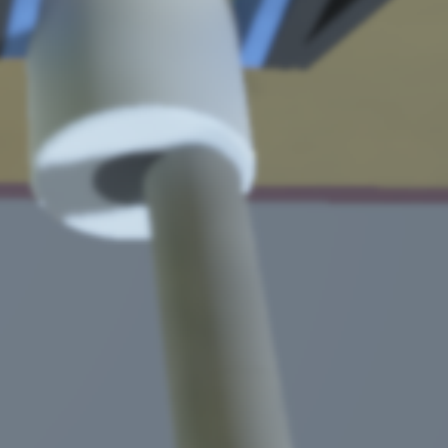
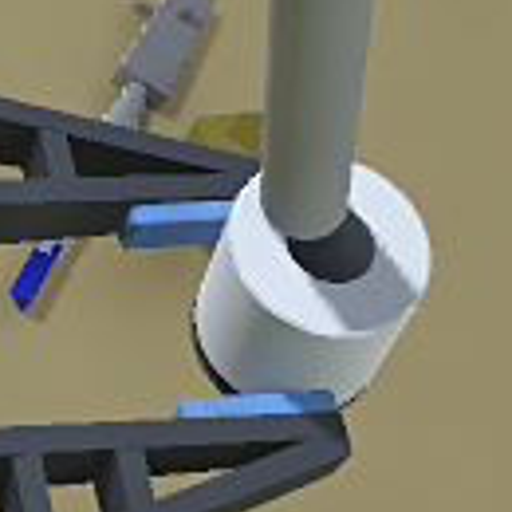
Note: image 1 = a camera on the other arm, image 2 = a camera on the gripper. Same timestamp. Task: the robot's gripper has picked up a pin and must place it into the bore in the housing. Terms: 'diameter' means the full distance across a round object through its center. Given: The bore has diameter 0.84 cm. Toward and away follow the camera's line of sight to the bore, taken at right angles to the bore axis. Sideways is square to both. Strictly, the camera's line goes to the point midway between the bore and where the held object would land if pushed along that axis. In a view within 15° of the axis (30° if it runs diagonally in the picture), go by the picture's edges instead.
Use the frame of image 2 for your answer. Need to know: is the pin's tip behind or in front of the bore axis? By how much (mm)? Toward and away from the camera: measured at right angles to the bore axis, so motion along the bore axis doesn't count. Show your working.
Image 2: leading end at [303, 203], bore at [330, 242]
Image 1: leading end at [191, 176], bore at [140, 178]
Let g be the gap along the axis, d the offset away from image 2's camera, and s the offset to the right in image 2
s ≈ -3.7 mm
In image 2 it looks 2.2 mm out along the axis: 0.48 g + 0.88 d + 0.02 s = 2.2
In image 1 it looks 0.1 mm out along the axis: 0.8 g + 0.45 d + 0.38 s = 0.1
Solving: g = 0.6 mm, d = 2.2 mm
So: Behind, 2.2 mm

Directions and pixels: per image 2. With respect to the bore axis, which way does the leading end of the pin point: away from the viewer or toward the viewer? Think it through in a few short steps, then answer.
If it were straight, the pin would be seen about 30° from end-on
It's seen about 24° from end-on
Its back end leans 30 - 24 = 6° toward the viewer, so its leading end points away from the viewer
So: Away

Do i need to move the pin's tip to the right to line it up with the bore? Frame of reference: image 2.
Yes
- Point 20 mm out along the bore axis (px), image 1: [157, 380]
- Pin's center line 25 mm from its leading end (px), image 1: [225, 404]
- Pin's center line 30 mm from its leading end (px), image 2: [315, 60]
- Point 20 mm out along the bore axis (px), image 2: [380, 144]
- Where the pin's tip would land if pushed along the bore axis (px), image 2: [302, 206]
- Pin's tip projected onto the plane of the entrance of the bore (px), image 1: [191, 170]
